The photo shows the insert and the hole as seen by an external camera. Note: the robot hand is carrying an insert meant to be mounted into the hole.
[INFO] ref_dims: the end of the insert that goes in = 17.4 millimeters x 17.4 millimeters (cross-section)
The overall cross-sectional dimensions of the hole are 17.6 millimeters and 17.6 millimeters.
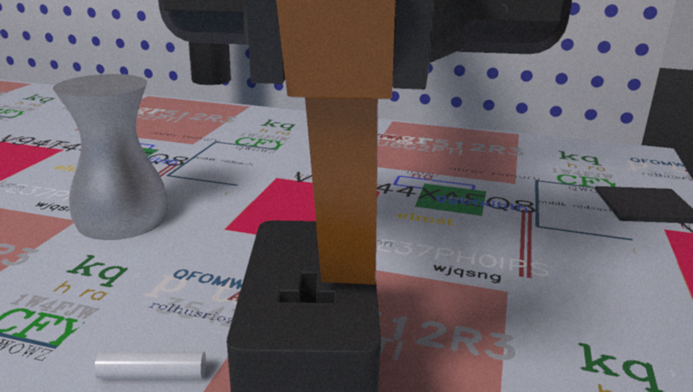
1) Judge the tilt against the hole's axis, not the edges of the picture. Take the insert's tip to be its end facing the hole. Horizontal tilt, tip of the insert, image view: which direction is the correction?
Left
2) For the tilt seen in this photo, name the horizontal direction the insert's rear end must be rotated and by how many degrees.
Right, 3°
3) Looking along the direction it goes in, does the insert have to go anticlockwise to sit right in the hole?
Yes
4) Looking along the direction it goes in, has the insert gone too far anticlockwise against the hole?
No
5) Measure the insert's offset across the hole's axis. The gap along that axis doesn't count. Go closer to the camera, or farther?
Closer.
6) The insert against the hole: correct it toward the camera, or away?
toward the camera
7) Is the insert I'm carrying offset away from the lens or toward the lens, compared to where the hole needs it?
It's offset away from the lens.
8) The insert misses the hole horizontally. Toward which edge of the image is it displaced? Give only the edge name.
right
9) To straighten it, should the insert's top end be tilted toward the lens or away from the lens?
Away from the lens, 19 degrees.
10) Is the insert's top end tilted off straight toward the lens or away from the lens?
Toward the lens, 19 degrees.
